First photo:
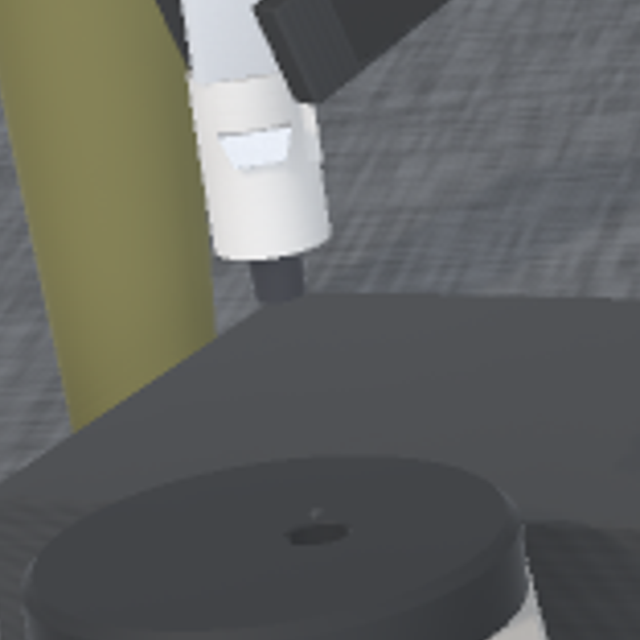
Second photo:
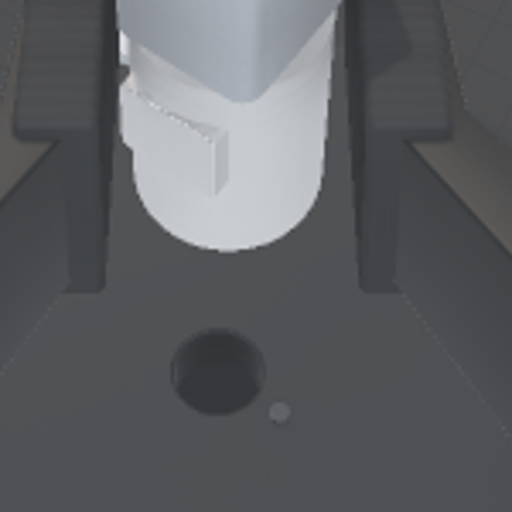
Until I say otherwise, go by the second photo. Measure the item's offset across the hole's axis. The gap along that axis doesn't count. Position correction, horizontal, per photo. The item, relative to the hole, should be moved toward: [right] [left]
Left
